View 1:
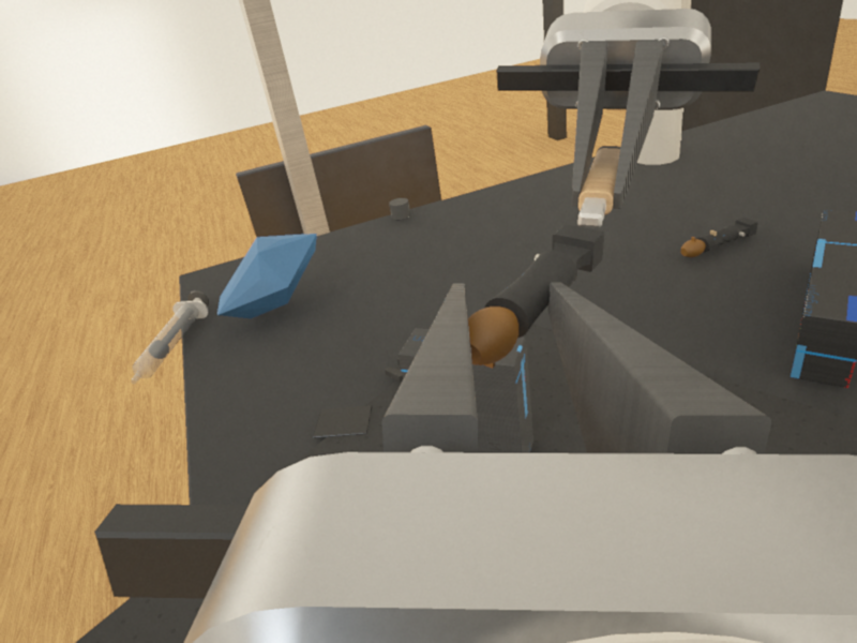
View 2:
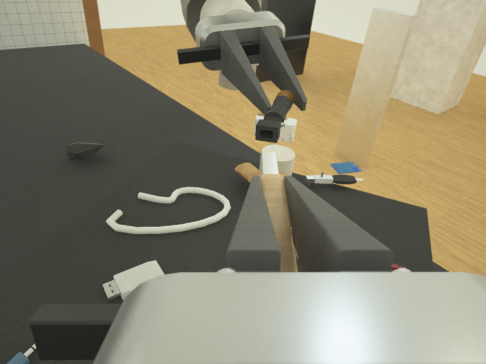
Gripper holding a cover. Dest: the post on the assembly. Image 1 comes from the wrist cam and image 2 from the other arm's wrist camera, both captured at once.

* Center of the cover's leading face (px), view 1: [583, 242]
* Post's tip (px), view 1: [589, 221]
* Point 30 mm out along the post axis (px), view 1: [579, 254]
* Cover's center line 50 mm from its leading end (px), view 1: [502, 321]
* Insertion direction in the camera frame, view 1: [0.32, -0.45, 0.83]
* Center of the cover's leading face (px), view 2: [266, 134]
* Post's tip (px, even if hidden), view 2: [268, 154]
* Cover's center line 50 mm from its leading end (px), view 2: [283, 103]
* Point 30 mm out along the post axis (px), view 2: [265, 125]
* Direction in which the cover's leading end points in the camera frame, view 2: [-0.29, 0.54, -0.79]
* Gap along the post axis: 20.2 mm
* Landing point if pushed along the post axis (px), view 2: [268, 154]
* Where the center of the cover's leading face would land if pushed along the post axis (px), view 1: [589, 221]
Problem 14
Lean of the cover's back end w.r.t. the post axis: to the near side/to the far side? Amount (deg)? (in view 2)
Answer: Far side, 8 degrees
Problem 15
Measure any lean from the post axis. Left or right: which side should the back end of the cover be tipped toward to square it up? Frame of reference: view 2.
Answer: Left
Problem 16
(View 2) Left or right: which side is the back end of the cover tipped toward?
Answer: Right
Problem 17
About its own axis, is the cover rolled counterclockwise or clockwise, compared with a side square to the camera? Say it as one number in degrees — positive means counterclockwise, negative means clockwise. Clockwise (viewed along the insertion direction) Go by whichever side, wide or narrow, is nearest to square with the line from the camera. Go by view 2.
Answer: -22
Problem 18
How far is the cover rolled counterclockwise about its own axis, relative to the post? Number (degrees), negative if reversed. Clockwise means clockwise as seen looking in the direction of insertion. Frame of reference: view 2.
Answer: 0
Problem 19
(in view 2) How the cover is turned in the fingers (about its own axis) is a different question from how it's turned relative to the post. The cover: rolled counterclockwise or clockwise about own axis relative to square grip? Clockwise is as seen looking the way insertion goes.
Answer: Counterclockwise
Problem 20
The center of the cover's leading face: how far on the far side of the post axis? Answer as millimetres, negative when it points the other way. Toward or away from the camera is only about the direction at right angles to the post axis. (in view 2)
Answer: 0.0
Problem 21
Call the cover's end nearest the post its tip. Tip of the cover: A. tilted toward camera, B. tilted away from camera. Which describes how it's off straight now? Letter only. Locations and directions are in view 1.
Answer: A
